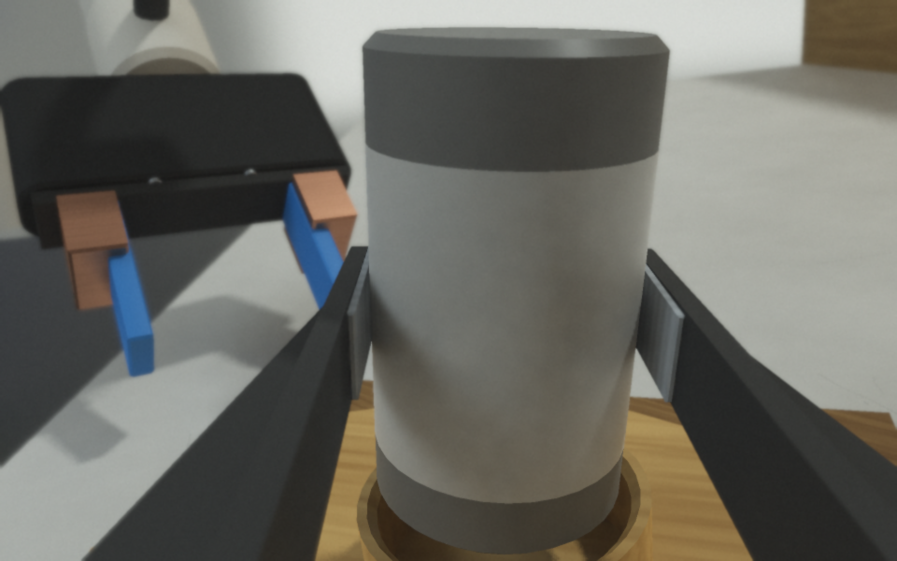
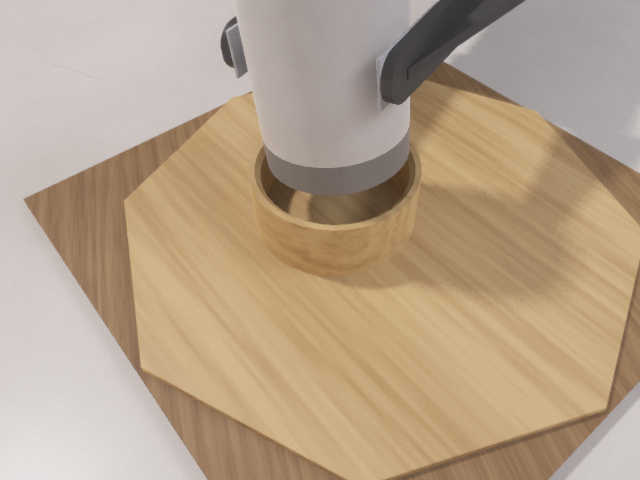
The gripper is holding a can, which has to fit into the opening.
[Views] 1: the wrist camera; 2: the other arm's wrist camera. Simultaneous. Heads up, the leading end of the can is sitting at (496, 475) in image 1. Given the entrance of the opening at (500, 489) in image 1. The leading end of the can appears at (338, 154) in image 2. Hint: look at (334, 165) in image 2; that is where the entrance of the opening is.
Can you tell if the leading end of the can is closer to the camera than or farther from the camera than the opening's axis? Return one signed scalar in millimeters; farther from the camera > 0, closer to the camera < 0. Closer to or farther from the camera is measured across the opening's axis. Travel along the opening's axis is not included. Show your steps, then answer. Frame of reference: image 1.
Image 1: lower end at (496, 475), opening at (500, 489)
Image 2: lower end at (338, 154), opening at (334, 165)
Let g be the gap along the axis, d the offset away from image 1's camera, and s the offset to the right in image 1
s ≈ -0.6 mm
In image 1 it looks 2.6 mm out along the axis: 0.81 g + 0.59 d = 2.6
In image 2 it looks 3.5 mm out along the axis: 0.74 g - 0.58 d + 0.35 s = 3.5
Solving: g = 4.1 mm, d = -1.2 mm
So: -1.2
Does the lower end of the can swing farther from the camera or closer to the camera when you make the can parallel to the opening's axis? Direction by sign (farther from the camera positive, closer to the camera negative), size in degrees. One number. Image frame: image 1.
-2
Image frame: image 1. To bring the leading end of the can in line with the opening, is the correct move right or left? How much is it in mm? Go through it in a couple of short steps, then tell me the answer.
Lower end at (496, 475), opening at (500, 489)
Gap along the axis ≈ 4.1 mm
Pushed straight in, it lands at (498, 493)
Its miss has a component of 3.0 px left
Scale that way ≈ 5.19 px/mm
Offset = 3.0 / 5.19 = 0.6 mm
So: right, 0.6 mm
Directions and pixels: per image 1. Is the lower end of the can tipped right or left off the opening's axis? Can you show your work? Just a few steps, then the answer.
Lower end at (496, 475)
50 mm back along its center line: (506, 223)
If it were straight, that would be at (468, 222)
The difference has a component of 37.5 px right
At about 6.06 px/mm, that's 37.5 / 6.06 = 6.2 mm
Its tail end leans asin(6.2 / 50) = 7° that way, so its lower end points left
So: left
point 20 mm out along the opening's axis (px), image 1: (491, 398)
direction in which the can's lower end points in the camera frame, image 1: [-0.01, 0.93, 0.37]
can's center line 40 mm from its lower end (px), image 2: (325, 33)
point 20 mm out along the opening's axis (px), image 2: (334, 115)
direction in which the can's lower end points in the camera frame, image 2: [0.11, 0.71, 0.70]
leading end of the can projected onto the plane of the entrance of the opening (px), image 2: (338, 163)
